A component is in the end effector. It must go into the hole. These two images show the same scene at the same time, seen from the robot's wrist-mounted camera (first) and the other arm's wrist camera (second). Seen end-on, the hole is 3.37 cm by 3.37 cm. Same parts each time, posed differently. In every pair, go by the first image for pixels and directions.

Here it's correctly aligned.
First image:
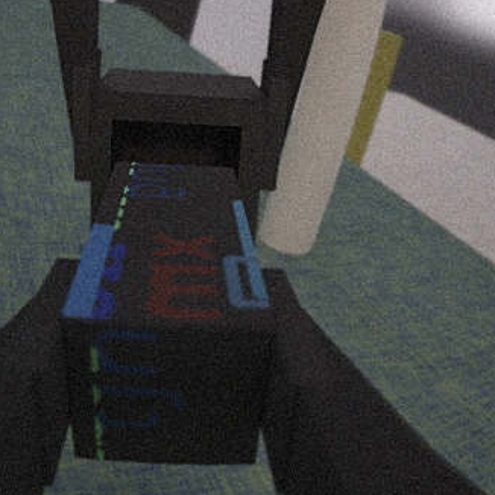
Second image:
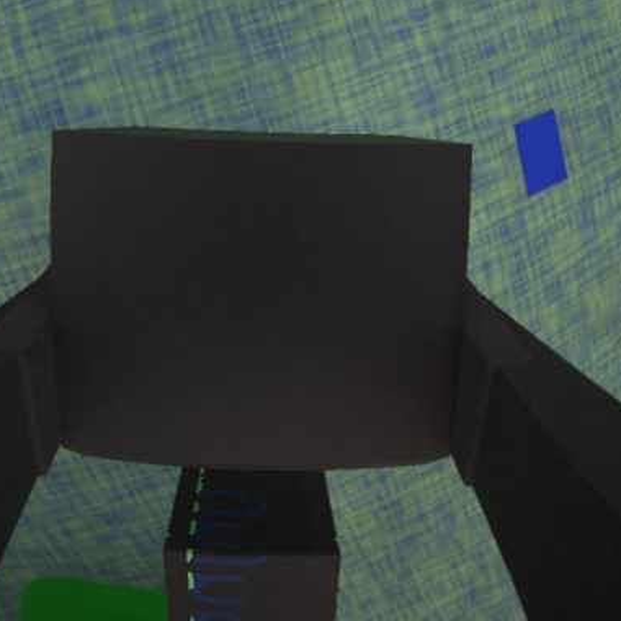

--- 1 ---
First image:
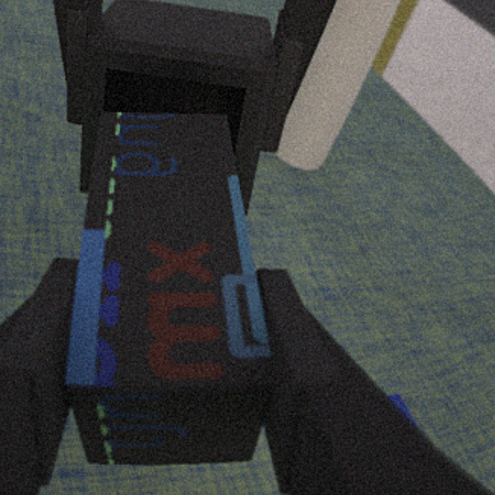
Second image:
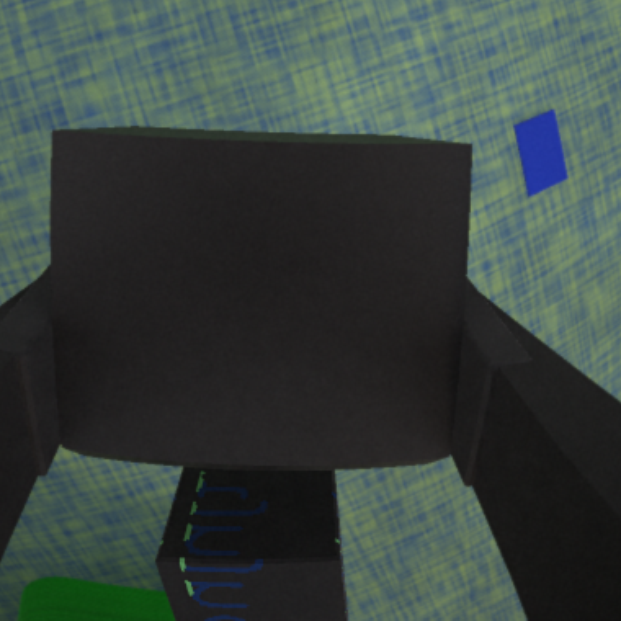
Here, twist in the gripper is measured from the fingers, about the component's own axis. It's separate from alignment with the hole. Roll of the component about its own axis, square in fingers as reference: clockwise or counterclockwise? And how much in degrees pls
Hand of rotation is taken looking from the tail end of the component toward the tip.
0°
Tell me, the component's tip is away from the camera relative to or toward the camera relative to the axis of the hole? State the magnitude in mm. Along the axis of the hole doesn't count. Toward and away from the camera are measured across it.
4.4 mm toward
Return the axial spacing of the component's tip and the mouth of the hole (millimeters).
18.1

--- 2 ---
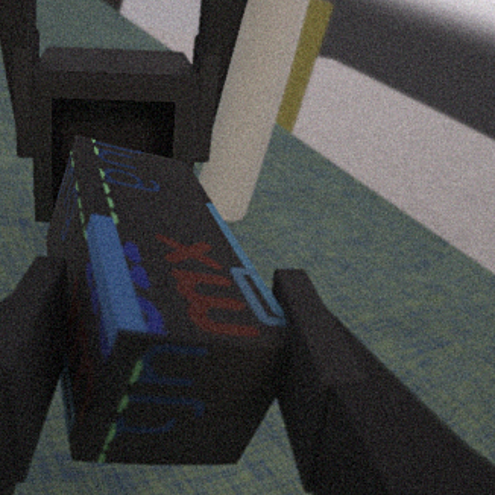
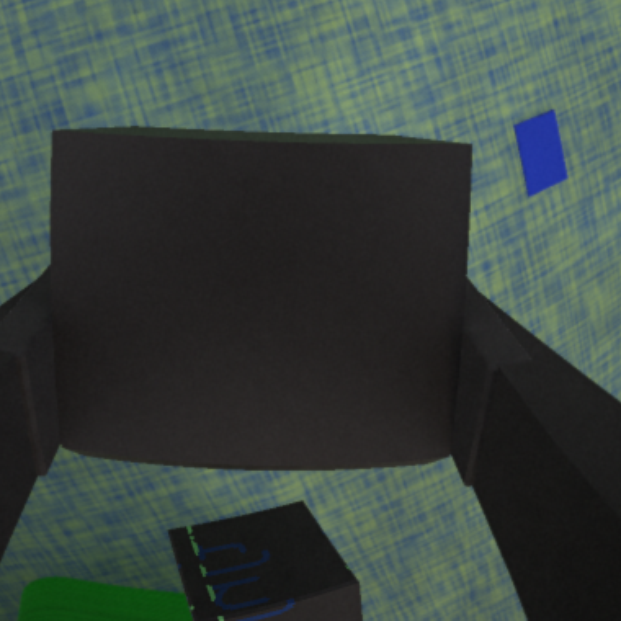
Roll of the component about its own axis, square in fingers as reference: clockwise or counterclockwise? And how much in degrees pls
17° clockwise
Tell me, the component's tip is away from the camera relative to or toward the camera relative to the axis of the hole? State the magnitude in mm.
2.0 mm toward
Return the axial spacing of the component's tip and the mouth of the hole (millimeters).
31.6

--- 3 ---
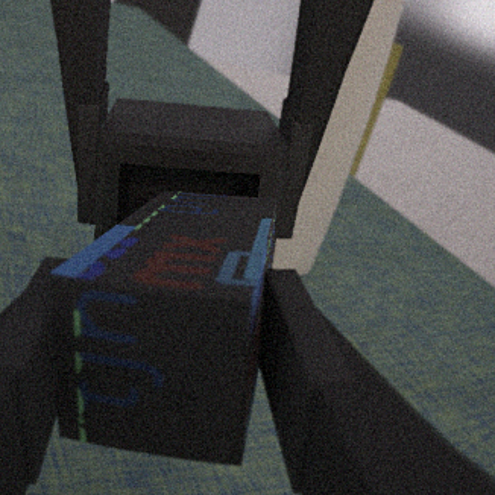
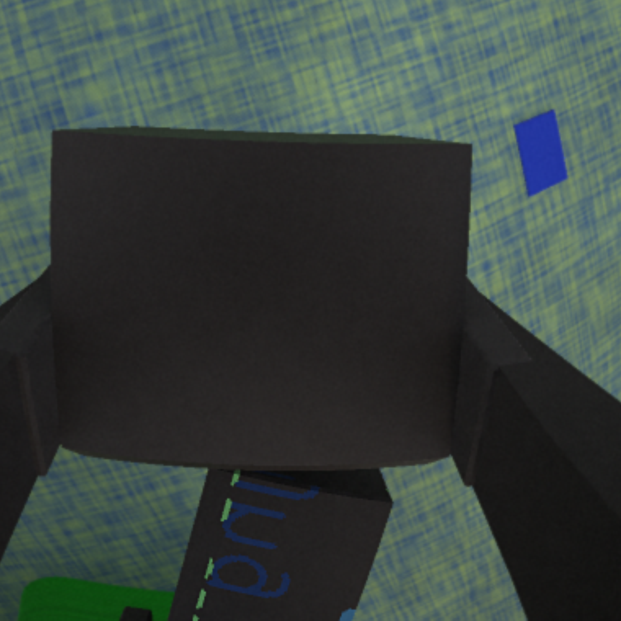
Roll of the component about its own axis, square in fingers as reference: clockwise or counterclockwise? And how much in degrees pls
1° counterclockwise
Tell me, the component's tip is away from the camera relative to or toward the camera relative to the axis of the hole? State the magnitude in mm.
0.0 mm
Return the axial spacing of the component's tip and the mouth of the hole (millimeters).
9.8

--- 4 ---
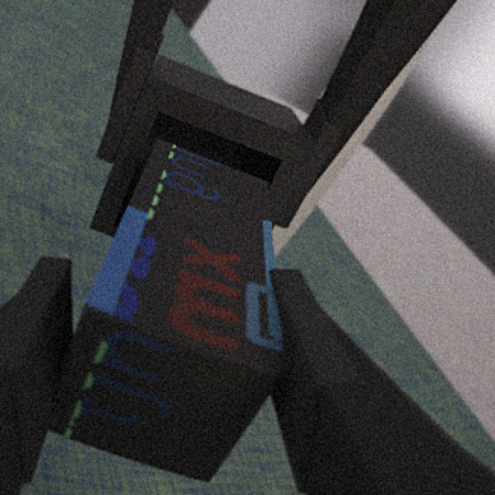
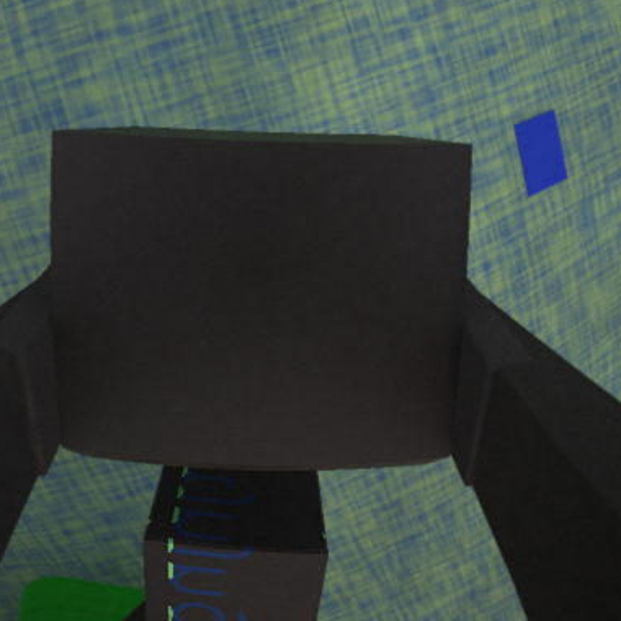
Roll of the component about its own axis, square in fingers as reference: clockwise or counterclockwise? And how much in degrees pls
18° clockwise
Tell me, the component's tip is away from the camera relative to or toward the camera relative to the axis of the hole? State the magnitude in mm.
3.5 mm toward
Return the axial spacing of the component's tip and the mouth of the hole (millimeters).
17.2

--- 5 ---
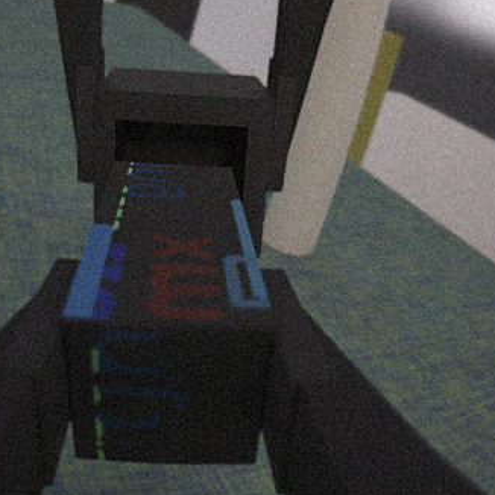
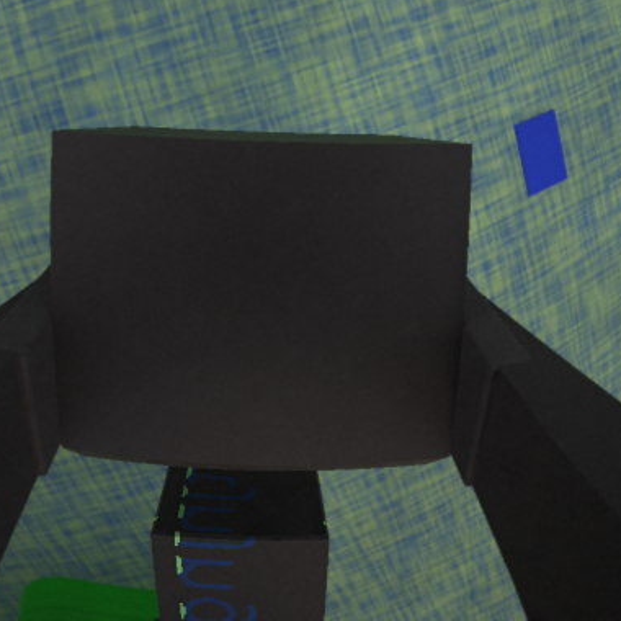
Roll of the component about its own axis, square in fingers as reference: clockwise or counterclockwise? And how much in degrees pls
0°
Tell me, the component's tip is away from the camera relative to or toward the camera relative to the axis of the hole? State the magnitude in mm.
0.7 mm away
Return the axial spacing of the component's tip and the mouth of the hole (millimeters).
18.9
